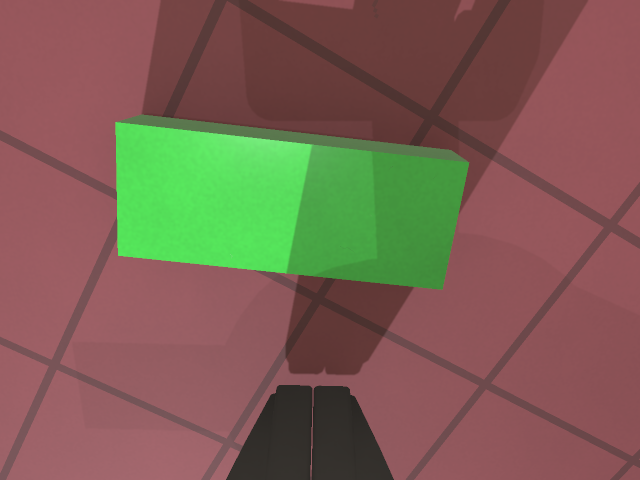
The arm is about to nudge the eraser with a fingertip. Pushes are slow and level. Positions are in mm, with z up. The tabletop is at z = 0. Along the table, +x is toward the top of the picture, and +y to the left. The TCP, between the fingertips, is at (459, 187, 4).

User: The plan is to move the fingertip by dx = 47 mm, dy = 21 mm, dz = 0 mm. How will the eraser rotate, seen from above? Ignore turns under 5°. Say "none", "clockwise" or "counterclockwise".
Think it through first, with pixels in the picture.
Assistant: The push goes from (312, 398) to (194, 174).
In the picture, it goes mostly up.
The center of mass is at (290, 201).
The push's line passes left of the center of mass.
Pushing up, left of the center of mass, turns it clockwise.
Answer: clockwise
